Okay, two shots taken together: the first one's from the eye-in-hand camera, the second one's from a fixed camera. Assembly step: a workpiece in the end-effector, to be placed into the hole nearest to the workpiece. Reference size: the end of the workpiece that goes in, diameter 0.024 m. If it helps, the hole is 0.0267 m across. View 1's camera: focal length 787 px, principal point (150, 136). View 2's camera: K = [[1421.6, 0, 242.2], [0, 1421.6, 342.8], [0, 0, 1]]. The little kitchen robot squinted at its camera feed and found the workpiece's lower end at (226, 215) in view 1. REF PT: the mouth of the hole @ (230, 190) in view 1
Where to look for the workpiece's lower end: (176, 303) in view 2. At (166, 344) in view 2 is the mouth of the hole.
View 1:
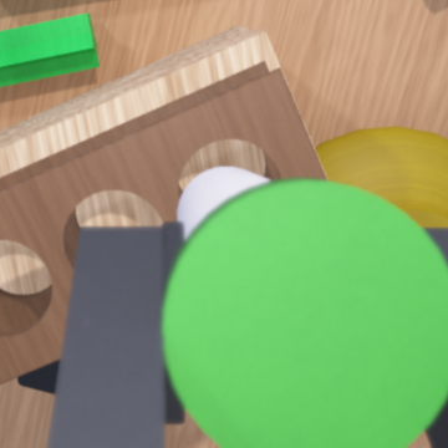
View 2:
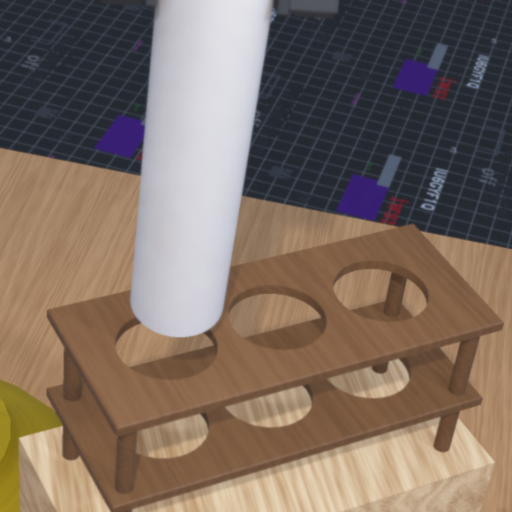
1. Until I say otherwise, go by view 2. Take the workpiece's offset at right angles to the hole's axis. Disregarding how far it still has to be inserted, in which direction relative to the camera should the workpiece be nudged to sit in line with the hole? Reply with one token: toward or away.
toward

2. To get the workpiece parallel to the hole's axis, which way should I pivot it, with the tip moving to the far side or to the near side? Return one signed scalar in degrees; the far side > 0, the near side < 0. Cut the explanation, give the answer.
-9

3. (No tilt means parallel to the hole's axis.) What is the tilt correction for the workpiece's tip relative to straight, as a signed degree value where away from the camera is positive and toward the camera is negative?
-9°

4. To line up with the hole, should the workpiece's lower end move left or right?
Left

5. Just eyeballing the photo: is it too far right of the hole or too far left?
It's too far right.

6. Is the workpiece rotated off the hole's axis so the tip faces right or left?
Left

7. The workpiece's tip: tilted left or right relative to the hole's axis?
Left

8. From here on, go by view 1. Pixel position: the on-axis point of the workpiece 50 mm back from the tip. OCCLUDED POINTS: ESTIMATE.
(245, 241)

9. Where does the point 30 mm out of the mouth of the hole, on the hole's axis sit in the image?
(242, 221)

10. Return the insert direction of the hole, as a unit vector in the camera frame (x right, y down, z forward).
[0.01, -0.16, 0.99]

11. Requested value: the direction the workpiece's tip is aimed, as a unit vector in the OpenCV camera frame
[0.03, 0.01, 1.00]

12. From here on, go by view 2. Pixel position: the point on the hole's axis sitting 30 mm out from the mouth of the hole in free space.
(173, 253)

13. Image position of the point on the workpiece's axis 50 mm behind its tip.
(194, 162)

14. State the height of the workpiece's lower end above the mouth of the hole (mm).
11 mm

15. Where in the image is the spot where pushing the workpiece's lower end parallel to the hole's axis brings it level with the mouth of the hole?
(173, 335)

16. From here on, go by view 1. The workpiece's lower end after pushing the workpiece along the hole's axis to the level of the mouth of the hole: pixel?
(222, 204)
